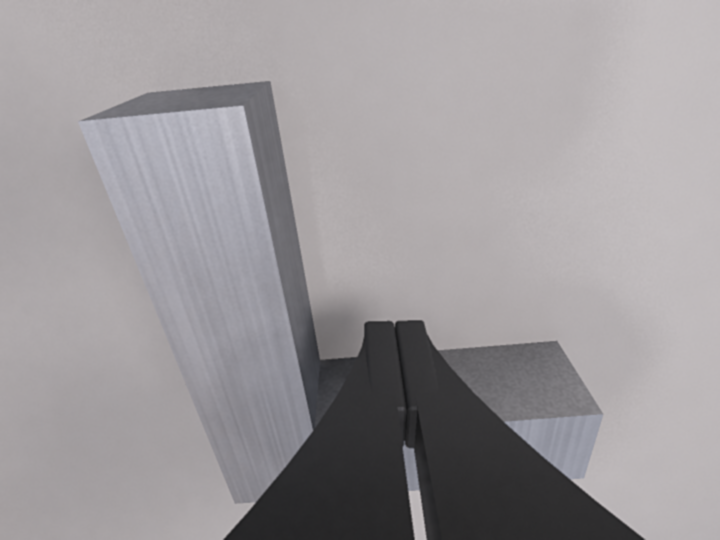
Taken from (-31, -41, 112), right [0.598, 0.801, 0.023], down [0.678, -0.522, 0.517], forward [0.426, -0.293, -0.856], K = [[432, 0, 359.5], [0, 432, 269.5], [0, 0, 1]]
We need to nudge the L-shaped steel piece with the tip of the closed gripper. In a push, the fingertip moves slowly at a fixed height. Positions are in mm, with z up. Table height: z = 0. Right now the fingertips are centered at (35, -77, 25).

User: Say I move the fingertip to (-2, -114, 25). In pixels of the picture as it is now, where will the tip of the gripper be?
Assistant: (189, 319)

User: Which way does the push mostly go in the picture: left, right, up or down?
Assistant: left

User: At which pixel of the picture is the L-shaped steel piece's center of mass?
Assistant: (337, 364)

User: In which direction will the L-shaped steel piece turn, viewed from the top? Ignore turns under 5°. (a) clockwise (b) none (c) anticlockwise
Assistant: c

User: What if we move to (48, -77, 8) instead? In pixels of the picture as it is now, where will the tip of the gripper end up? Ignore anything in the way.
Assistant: (412, 328)
